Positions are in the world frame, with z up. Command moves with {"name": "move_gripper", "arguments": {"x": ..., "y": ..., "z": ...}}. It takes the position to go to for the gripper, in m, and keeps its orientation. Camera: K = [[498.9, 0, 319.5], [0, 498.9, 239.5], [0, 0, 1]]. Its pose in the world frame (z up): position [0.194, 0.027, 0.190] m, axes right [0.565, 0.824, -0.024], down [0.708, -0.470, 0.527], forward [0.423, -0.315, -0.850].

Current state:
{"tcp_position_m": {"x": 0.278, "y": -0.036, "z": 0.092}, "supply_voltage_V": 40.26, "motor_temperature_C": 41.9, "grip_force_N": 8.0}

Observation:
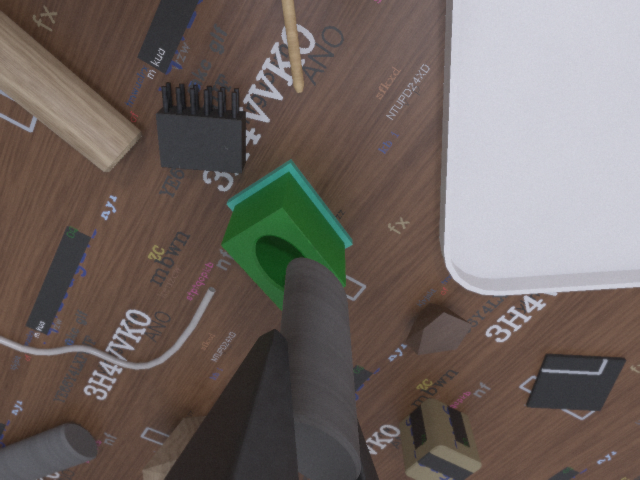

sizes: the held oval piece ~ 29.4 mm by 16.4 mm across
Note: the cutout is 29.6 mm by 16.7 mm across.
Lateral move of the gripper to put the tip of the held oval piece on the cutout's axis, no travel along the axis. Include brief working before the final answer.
Now at {"x": 0.278, "y": -0.036, "z": 0.092}
Move by {"x": -0.005, "y": -0.012, "z": 0.000}
x: 0.278 - 0.005 = 0.273
y: -0.036 - 0.012 = -0.048
z: 0.092 + 0.000 = 0.092
=> {"name": "move_gripper", "arguments": {"x": 0.273, "y": -0.048, "z": 0.092}}
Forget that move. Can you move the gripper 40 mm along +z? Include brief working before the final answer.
Now at {"x": 0.278, "y": -0.036, "z": 0.092}
Move by {"x": 0.000, "y": 0.000, "z": 0.040}
x: 0.278 + 0.000 = 0.278
y: -0.036 + 0.000 = -0.036
z: 0.092 + 0.040 = 0.132
=> {"name": "move_gripper", "arguments": {"x": 0.278, "y": -0.036, "z": 0.132}}
